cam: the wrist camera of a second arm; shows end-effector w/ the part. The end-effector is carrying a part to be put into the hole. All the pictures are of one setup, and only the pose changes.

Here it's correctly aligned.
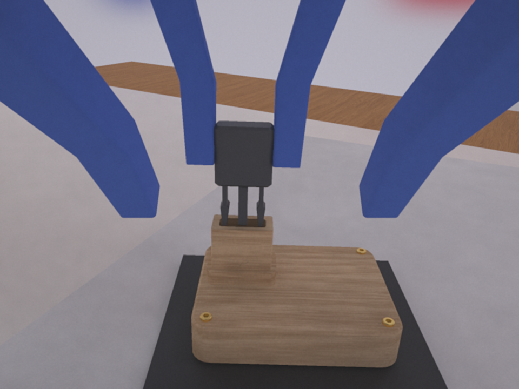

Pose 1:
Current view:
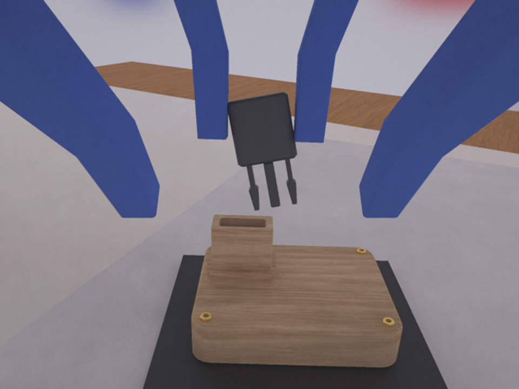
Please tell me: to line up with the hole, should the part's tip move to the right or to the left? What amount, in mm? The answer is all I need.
12.2 mm left
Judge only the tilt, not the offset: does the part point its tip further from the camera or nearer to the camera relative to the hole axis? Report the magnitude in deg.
10° nearer
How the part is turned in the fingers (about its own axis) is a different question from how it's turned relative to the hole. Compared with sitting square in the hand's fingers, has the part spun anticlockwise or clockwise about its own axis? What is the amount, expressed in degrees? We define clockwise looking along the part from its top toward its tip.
1° clockwise
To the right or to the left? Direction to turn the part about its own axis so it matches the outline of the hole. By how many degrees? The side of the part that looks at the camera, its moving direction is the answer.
0°
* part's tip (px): (275, 205)
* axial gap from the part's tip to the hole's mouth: 11.5 mm

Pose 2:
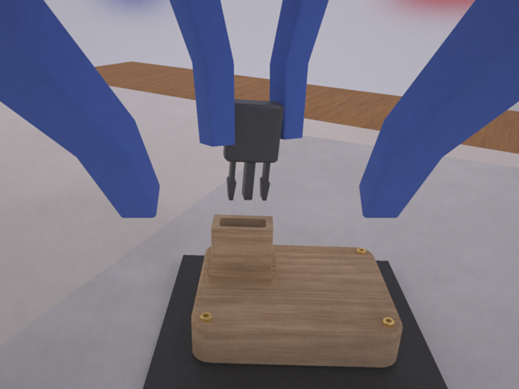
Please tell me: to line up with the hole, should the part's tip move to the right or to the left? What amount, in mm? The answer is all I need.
1.4 mm left
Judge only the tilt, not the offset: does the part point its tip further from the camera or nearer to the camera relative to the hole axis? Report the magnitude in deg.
1° nearer
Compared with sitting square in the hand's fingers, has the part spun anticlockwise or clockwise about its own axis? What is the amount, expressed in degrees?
22° clockwise
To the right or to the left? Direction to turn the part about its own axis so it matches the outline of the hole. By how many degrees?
11° left
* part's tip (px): (246, 197)
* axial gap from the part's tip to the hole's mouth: 5.2 mm

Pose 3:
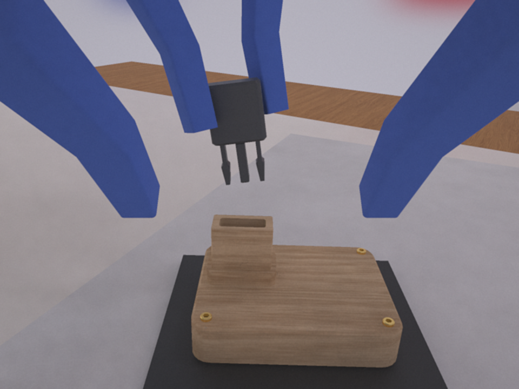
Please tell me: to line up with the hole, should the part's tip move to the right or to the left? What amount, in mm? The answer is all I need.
0.7 mm left
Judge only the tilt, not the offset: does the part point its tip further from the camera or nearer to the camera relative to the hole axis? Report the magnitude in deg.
1° nearer
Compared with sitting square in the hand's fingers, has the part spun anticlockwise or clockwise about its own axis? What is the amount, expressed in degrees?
30° clockwise
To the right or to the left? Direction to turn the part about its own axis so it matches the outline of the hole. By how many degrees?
1° left
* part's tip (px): (245, 180)
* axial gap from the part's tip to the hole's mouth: 12.9 mm

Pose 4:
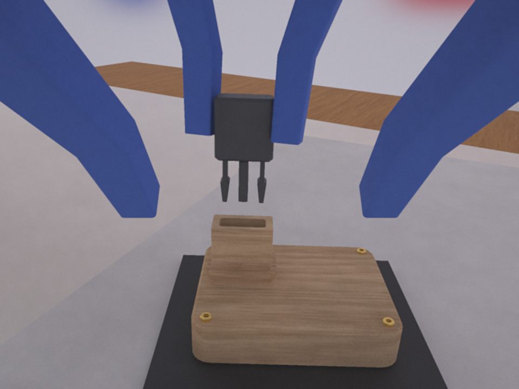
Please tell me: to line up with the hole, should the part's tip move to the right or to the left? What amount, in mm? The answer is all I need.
0.0 mm
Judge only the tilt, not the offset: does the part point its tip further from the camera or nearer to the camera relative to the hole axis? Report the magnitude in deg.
0°
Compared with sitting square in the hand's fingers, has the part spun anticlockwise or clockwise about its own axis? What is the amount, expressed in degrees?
14° anticlockwise
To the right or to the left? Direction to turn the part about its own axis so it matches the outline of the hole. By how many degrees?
0°
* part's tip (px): (243, 199)
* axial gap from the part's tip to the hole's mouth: 10.0 mm
